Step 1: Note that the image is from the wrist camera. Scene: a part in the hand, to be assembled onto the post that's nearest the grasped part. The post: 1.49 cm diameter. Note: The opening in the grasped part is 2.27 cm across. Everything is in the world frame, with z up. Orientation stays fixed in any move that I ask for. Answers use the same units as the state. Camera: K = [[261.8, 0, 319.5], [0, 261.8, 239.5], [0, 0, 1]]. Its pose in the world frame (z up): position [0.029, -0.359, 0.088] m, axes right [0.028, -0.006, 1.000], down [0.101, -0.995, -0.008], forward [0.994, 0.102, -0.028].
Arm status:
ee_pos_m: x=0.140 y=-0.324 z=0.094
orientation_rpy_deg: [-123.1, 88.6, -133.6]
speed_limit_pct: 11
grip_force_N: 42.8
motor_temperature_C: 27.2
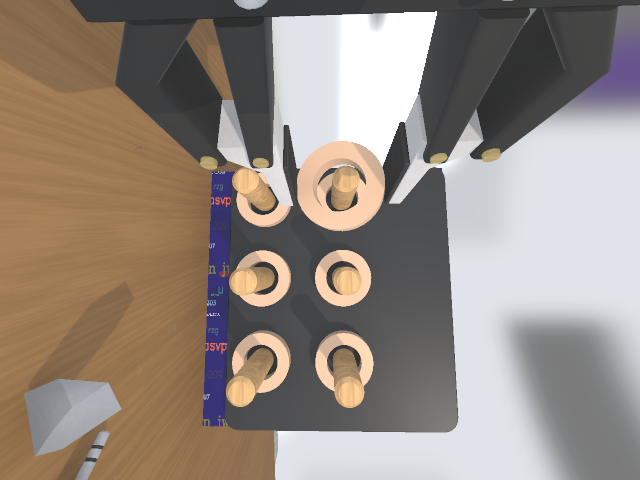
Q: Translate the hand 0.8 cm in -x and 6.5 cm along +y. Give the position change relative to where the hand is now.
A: x=-0.008 y=0.065 z=0.000
